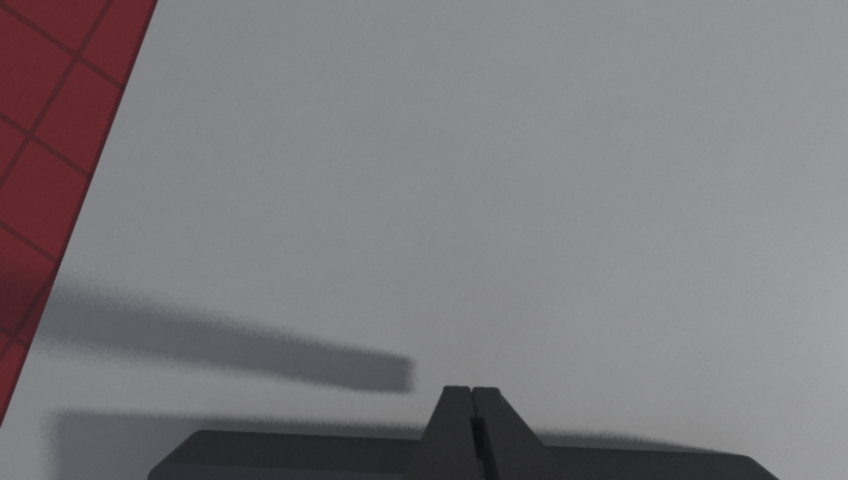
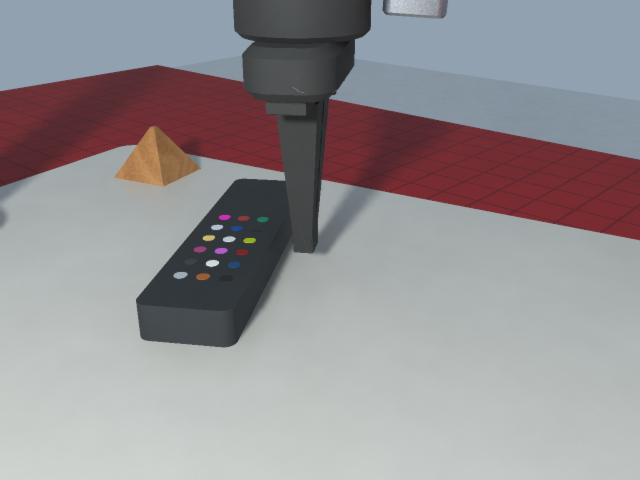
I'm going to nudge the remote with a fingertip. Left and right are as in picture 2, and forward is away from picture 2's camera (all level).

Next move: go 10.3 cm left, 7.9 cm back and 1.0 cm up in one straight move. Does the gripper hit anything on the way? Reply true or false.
true
